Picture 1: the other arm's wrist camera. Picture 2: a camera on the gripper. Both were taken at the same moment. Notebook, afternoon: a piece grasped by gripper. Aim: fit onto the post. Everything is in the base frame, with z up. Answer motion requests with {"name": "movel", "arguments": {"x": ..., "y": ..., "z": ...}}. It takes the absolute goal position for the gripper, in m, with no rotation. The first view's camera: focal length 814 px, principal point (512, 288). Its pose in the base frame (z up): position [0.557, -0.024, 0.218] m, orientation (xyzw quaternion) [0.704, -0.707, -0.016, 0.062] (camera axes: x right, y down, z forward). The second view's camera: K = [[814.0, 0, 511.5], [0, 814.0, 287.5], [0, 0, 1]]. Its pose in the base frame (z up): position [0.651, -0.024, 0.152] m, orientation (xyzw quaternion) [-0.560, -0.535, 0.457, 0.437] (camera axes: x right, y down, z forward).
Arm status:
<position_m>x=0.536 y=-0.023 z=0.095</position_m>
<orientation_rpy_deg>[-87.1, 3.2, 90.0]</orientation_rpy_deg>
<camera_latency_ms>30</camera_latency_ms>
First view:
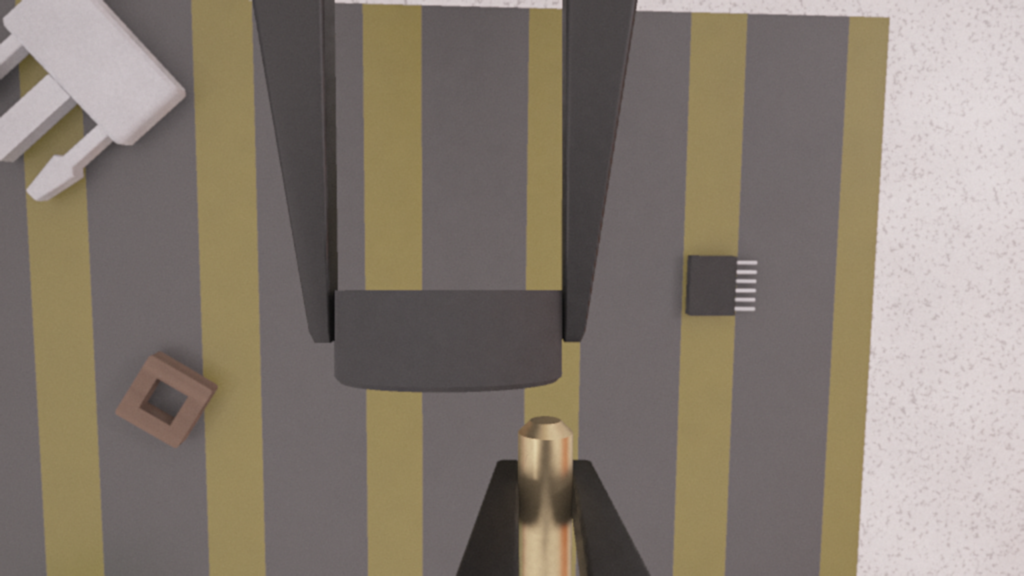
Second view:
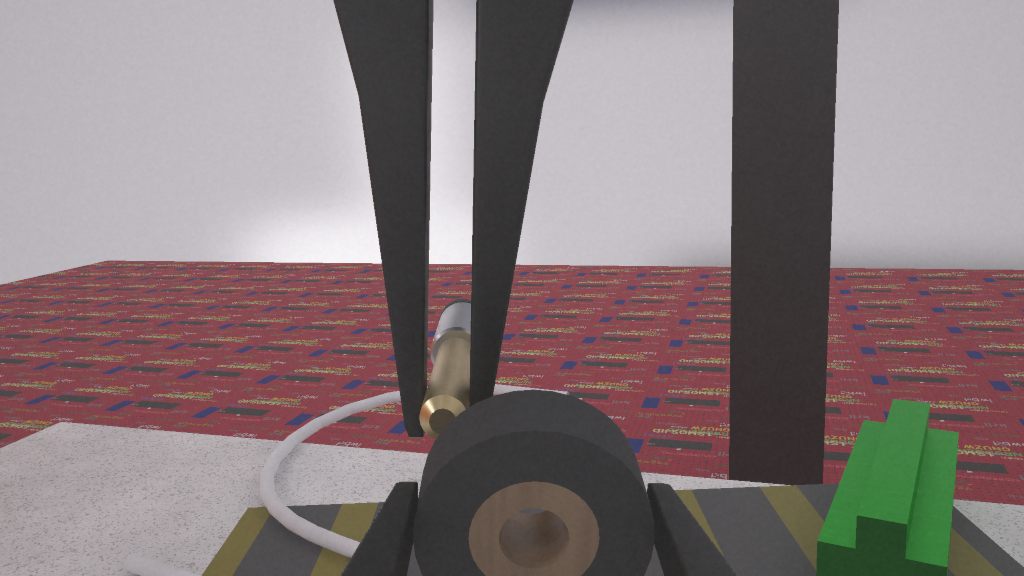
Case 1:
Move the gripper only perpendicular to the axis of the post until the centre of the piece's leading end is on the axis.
{"name": "movel", "arguments": {"x": 0.536, "y": -0.037, "z": 0.105}}
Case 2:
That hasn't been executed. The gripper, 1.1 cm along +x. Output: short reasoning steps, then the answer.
Now at x=0.536 y=-0.023 z=0.095
Move by x=0.011 y=0.000 z=0.000
x: 0.536 + 0.011 = 0.547
y: -0.023 + 0.000 = -0.023
z: 0.095 + 0.000 = 0.095
=> {"name": "movel", "arguments": {"x": 0.547, "y": -0.023, "z": 0.095}}
